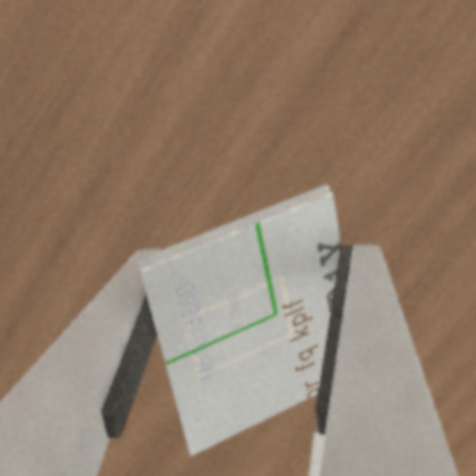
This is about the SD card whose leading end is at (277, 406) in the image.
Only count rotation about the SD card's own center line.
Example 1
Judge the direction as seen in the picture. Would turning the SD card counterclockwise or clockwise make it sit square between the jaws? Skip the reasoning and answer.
clockwise
